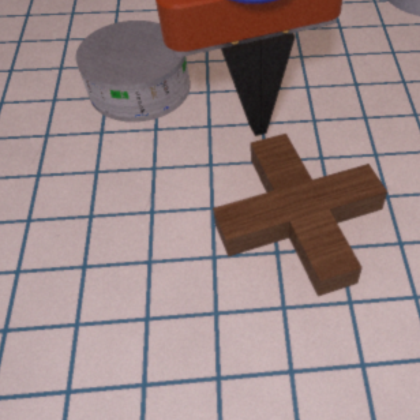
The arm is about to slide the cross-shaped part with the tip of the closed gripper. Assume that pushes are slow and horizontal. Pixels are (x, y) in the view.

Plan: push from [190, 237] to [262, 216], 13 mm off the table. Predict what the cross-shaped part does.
It slides along with almost no turn.
